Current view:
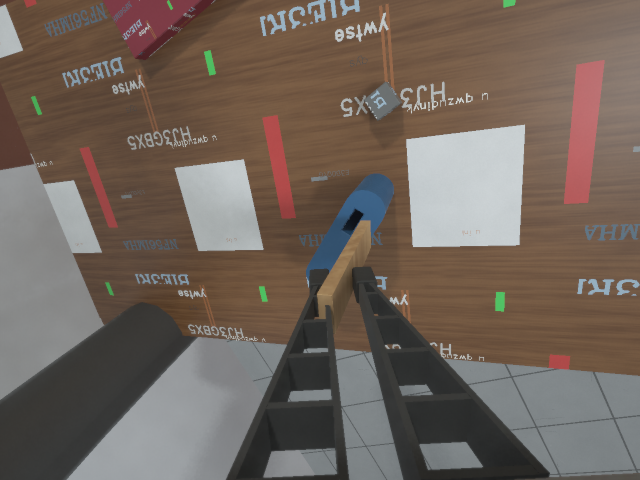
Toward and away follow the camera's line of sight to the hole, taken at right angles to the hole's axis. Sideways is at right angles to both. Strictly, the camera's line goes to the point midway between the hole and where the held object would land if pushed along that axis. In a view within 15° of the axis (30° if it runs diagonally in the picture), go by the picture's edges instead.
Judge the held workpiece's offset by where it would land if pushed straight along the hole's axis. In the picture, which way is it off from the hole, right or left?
right
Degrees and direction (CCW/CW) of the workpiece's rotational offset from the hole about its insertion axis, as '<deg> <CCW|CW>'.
33 CCW
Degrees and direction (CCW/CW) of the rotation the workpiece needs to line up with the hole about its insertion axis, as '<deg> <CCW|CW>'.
33 CW
